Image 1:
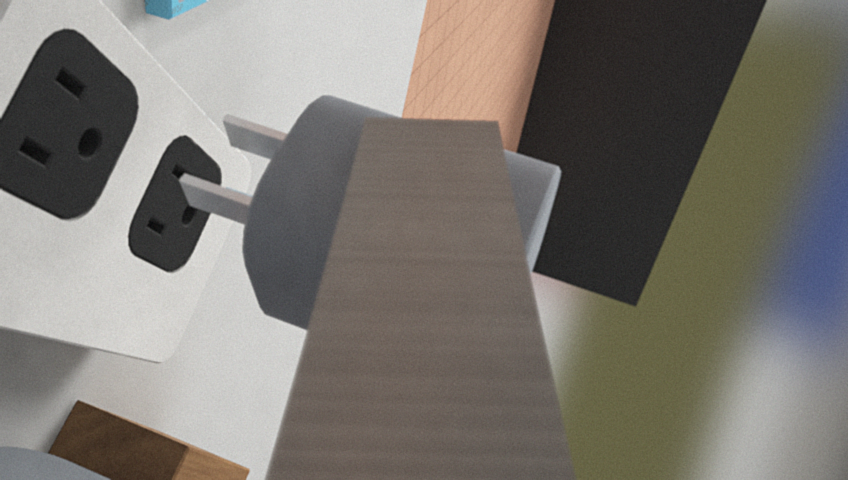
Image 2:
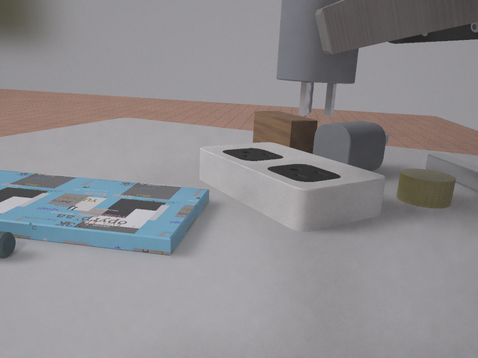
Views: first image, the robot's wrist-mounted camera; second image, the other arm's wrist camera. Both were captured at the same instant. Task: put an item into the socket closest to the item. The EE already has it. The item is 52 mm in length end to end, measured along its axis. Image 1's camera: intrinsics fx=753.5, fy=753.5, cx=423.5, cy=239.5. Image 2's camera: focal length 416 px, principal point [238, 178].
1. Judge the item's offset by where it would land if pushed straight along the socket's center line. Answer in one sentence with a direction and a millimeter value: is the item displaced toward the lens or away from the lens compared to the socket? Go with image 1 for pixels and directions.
It is displaced 1 mm toward the lens.
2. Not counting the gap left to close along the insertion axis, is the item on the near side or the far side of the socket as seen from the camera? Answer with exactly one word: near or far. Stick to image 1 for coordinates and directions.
near
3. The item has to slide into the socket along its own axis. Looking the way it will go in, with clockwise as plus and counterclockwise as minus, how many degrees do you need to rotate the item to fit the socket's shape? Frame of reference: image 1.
-19°
